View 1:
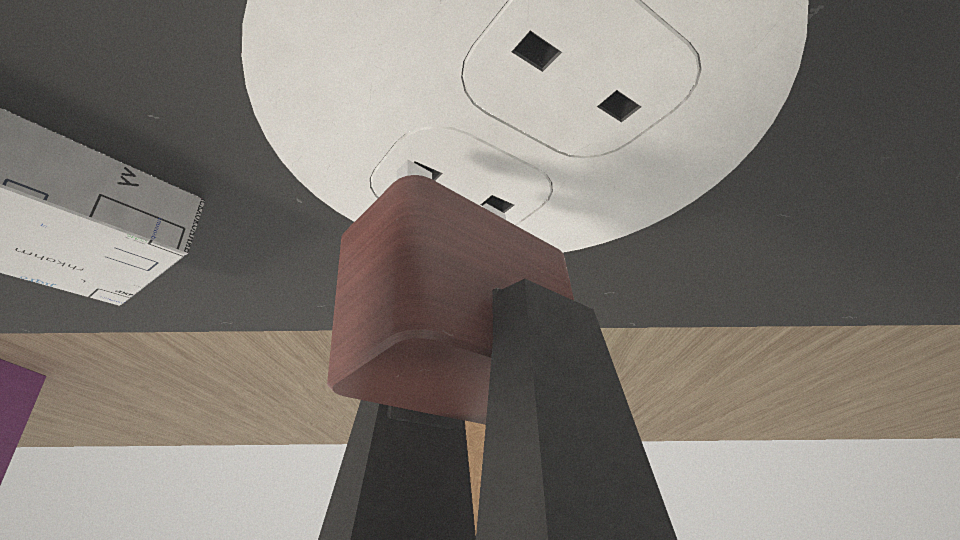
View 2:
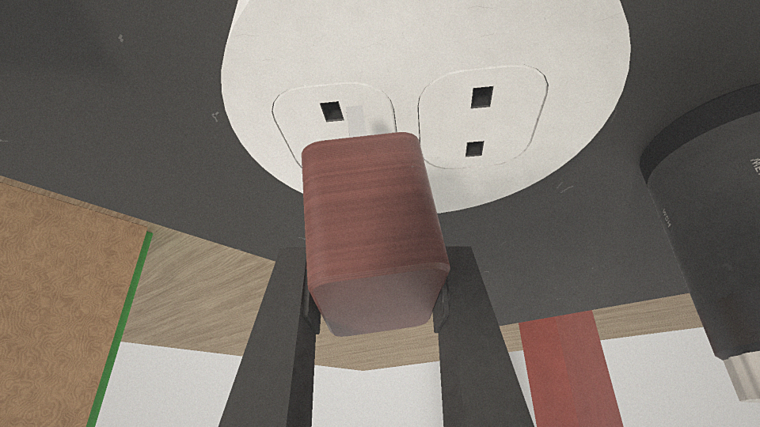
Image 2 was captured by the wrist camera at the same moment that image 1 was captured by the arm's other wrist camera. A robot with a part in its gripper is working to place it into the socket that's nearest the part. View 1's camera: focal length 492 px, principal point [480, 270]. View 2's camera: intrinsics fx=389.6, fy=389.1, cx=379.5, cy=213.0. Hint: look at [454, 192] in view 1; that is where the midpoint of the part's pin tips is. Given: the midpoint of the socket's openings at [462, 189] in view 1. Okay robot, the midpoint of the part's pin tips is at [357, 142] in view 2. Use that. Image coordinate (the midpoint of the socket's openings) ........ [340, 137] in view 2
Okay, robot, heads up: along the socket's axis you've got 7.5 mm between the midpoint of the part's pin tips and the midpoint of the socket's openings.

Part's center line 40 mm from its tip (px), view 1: [466, 354]
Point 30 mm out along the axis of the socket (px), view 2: [336, 227]
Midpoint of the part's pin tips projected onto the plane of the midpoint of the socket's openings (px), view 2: [357, 121]
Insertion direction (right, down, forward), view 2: [-0.01, -0.88, 0.48]
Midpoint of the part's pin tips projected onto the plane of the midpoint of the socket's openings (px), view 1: [454, 166]
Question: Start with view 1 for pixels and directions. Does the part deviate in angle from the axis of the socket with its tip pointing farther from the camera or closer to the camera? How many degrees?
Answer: Farther, 6.4 degrees
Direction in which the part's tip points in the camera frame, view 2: [-0.14, -0.86, 0.49]
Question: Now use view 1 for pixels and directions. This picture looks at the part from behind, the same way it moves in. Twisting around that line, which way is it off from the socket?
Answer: Clockwise.
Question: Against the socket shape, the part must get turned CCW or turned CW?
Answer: CCW
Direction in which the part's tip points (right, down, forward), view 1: [-0.08, -0.82, 0.57]
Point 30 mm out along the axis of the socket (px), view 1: [461, 299]
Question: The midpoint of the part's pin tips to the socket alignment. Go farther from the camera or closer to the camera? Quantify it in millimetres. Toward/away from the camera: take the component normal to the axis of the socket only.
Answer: Farther, 8.7 mm
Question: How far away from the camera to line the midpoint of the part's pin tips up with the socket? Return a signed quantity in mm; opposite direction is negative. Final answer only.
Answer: 8.7
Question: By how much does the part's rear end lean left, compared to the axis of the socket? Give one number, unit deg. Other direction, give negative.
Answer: -4.0
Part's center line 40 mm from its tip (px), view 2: [376, 279]
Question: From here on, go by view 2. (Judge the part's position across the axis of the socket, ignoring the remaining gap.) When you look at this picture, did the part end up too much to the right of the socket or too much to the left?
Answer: right
